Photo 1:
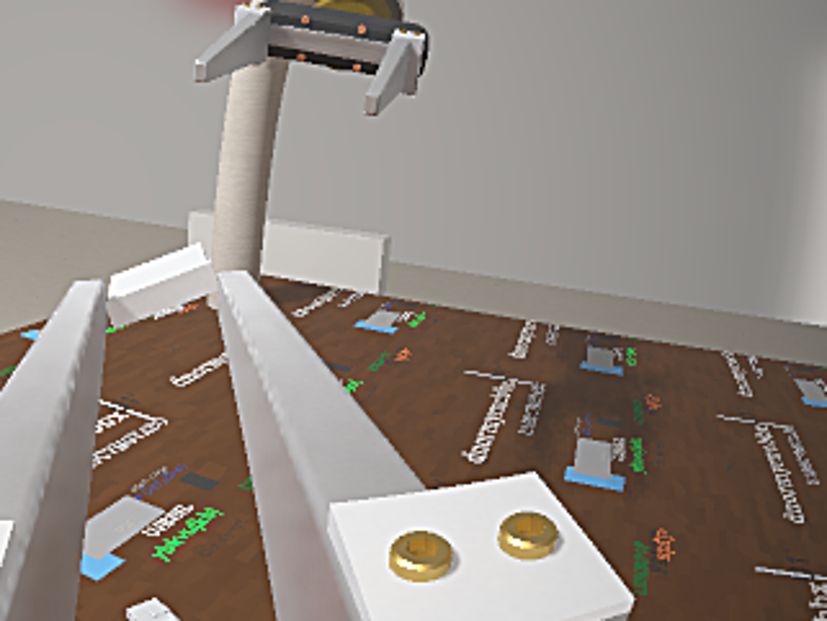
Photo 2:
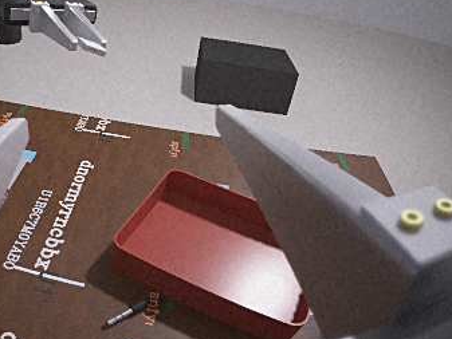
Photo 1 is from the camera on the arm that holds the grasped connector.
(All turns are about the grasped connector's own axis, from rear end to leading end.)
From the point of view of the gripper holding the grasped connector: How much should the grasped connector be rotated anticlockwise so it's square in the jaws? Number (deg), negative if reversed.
-18
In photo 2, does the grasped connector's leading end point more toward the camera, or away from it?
Toward
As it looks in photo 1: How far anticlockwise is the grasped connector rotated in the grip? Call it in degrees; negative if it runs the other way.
18
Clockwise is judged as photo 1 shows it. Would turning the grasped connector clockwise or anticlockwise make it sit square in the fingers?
Clockwise
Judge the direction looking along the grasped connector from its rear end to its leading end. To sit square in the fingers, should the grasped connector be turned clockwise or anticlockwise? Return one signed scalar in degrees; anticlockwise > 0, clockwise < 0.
-18
